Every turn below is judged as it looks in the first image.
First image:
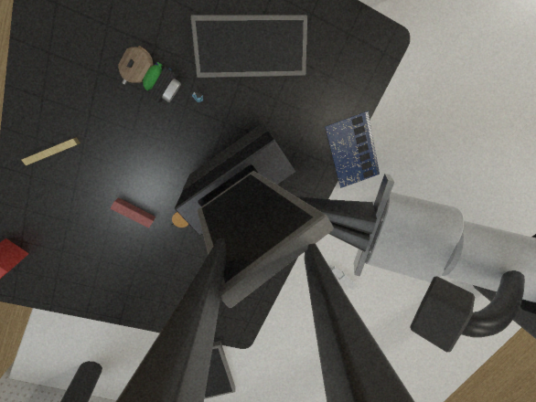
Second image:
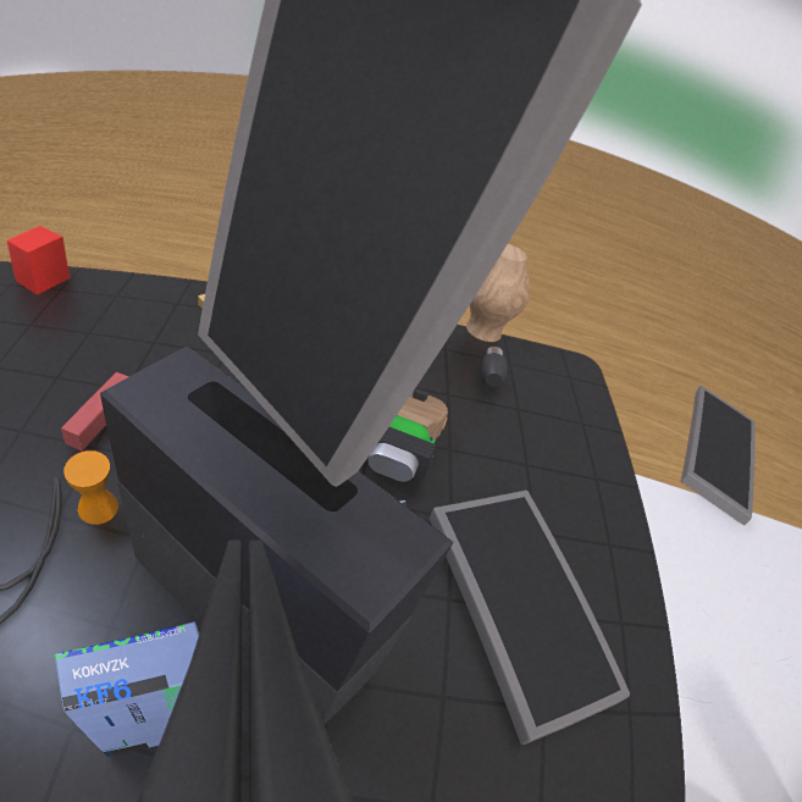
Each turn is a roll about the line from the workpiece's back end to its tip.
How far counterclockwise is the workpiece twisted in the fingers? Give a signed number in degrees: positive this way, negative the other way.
+32.0
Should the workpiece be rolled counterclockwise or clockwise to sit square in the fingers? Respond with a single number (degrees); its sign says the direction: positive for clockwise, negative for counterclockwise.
+32.0
